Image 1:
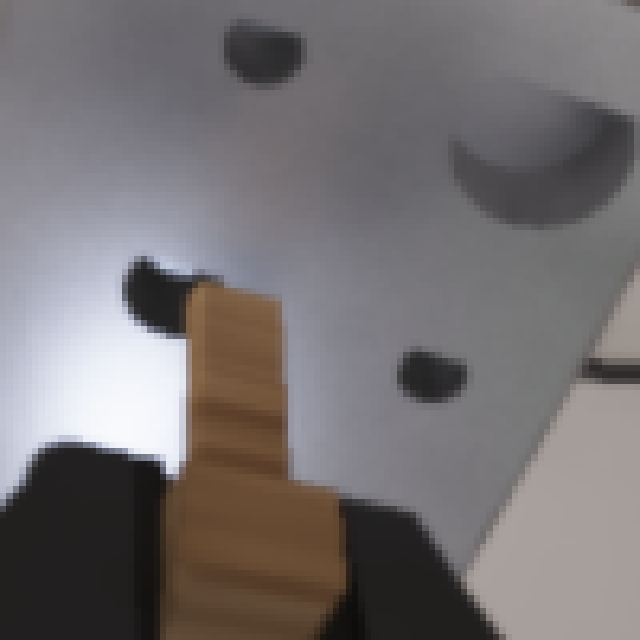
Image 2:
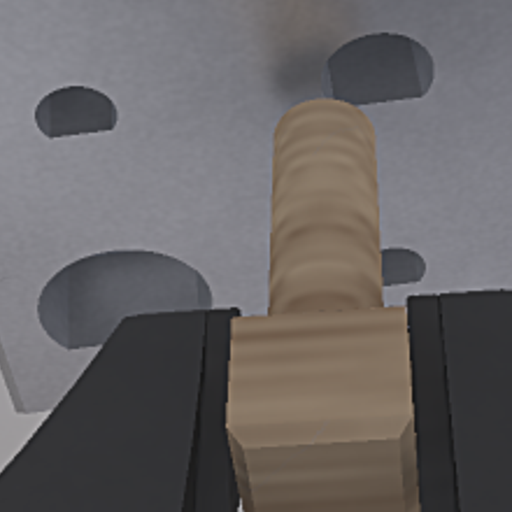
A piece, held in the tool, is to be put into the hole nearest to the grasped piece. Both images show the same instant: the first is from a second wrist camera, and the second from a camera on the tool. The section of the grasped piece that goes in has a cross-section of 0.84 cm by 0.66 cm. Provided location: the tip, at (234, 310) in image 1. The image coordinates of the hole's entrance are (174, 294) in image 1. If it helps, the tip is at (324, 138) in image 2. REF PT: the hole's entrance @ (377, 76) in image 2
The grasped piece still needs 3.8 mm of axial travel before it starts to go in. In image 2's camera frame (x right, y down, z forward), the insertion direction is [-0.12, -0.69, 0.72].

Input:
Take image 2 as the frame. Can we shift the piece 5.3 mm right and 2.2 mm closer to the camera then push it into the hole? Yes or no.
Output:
No. Swing the piece's rear end 5° right and 6° farther from the camera, pivoting on its tip. Then make that move, and guide it straight in.
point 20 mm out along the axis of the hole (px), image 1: (150, 427)
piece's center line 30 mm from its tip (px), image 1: (237, 573)
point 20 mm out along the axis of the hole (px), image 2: (414, 257)
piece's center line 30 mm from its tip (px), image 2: (327, 422)
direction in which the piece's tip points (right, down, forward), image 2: [-0.02, -0.63, 0.78]
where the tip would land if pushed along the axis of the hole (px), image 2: (319, 107)
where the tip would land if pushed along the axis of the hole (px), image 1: (236, 287)
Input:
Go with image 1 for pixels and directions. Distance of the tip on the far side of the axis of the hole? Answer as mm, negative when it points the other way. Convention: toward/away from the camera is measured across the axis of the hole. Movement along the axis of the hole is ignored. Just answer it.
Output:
-1.6
